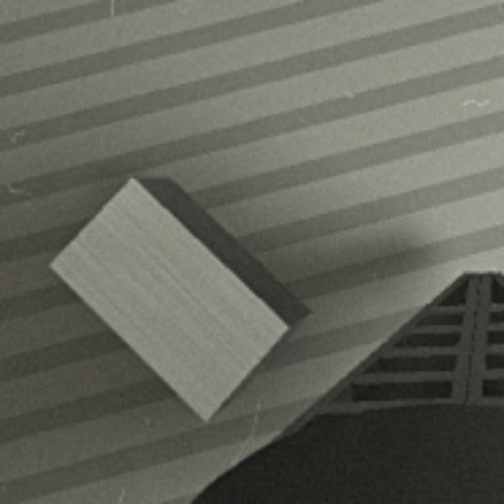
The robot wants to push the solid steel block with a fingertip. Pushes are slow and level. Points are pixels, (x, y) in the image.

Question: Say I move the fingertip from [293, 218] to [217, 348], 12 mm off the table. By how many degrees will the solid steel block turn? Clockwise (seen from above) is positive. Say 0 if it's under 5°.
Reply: 42
